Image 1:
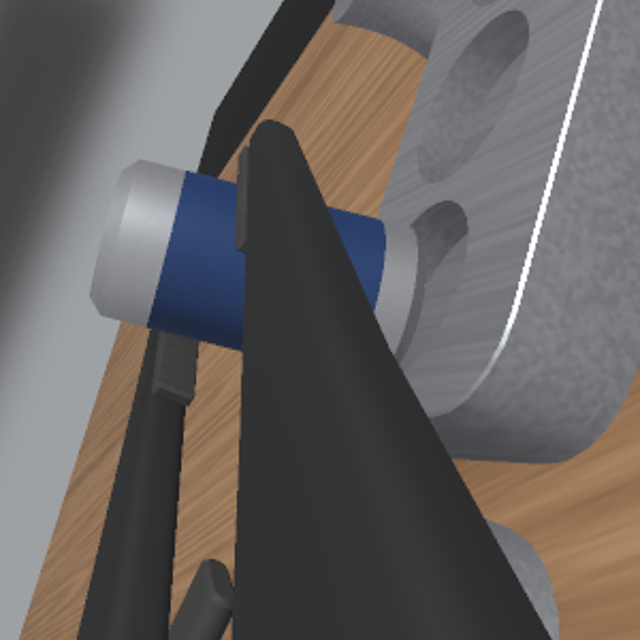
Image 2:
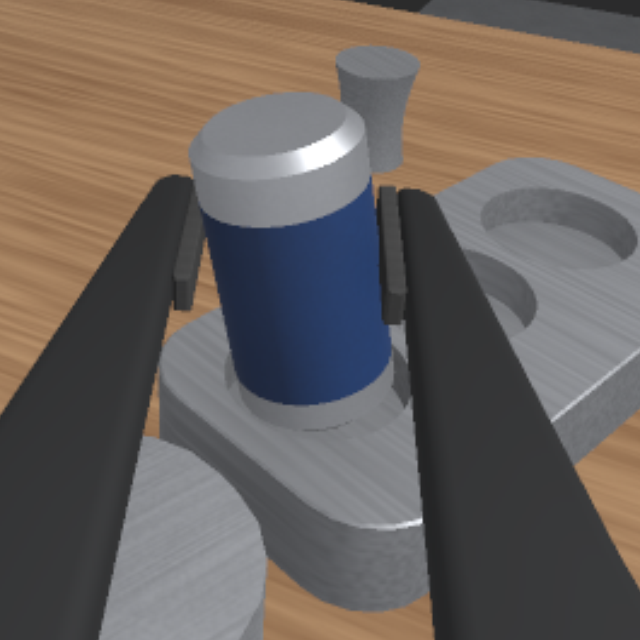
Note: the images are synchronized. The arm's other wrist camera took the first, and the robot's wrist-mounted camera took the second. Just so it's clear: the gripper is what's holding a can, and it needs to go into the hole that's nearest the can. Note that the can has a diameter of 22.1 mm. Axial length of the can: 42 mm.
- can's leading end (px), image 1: (402, 308)
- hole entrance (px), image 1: (410, 291)
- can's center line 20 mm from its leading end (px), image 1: (260, 272)
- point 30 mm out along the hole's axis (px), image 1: (218, 208)
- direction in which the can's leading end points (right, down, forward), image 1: [0.97, 0.25, 0.00]
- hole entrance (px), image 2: (317, 373)
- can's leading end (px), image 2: (317, 387)
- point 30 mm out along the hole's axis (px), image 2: (332, 199)
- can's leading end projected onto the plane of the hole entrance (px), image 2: (316, 398)
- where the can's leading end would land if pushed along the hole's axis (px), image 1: (414, 314)
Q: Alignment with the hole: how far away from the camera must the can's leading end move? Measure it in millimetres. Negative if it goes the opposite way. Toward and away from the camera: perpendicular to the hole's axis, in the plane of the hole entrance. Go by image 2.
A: 5.4
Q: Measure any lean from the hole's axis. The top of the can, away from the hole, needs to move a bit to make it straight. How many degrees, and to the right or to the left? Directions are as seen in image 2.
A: 11° to the right
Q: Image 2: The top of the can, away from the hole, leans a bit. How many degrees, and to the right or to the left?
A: 11° to the left
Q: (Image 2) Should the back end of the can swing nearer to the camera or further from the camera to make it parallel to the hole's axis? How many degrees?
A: 1° nearer
